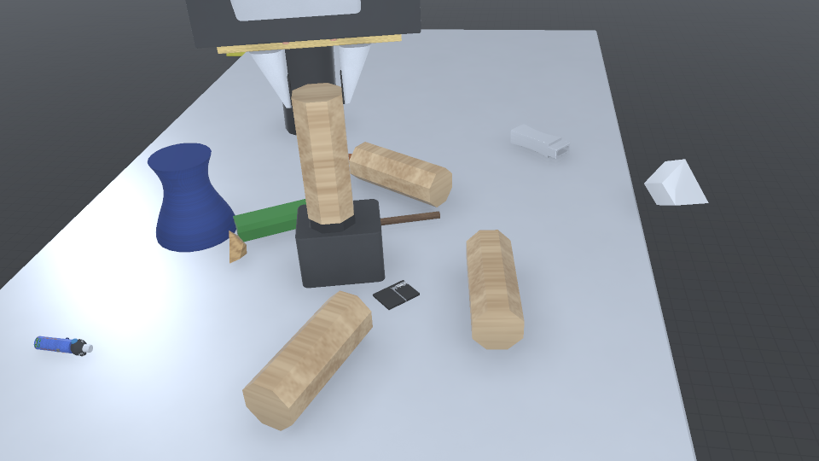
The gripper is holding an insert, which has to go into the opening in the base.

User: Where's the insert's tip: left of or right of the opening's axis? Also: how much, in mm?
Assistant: 0 mm
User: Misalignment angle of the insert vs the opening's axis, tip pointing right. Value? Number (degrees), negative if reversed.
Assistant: 0
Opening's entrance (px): (332, 220)
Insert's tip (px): (331, 211)
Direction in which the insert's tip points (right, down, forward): [0.04, 0.84, 0.55]
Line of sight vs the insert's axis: 59°
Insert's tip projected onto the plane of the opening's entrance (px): (332, 220)
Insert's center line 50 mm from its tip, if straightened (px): (324, 159)
